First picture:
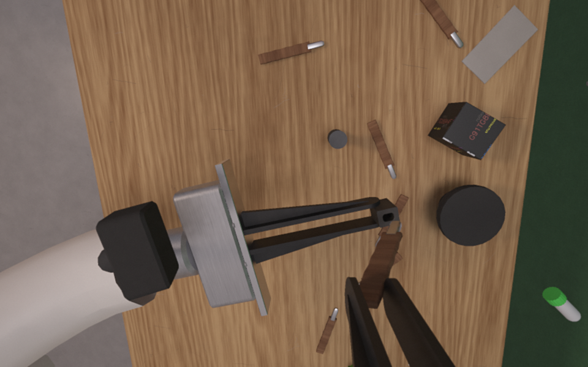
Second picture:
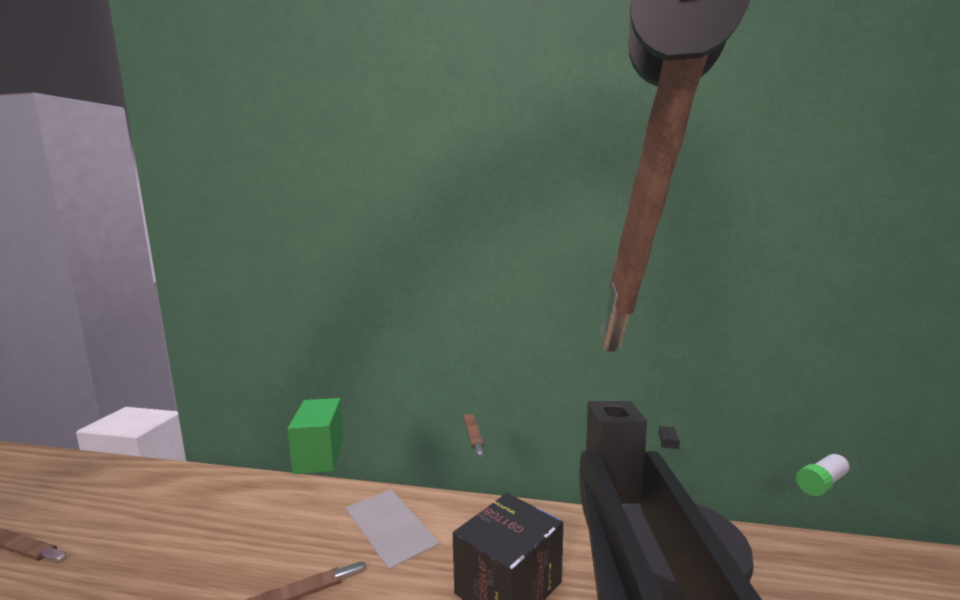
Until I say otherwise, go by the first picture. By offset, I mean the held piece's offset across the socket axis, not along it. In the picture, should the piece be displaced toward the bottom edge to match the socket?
Yes
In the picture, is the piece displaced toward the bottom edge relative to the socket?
No
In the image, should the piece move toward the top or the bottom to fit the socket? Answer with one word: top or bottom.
bottom
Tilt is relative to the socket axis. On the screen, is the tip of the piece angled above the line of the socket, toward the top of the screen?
Yes
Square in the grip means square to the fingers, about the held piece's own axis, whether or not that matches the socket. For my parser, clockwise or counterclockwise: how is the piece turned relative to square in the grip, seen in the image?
counterclockwise
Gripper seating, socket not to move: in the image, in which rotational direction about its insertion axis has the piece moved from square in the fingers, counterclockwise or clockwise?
Counterclockwise
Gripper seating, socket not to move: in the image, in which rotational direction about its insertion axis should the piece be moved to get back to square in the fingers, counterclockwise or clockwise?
Clockwise
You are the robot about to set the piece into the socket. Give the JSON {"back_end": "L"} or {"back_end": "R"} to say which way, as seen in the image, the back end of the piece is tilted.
{"back_end": "L"}
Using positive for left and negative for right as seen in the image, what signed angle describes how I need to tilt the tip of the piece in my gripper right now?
27°
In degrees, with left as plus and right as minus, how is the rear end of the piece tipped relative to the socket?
+27°
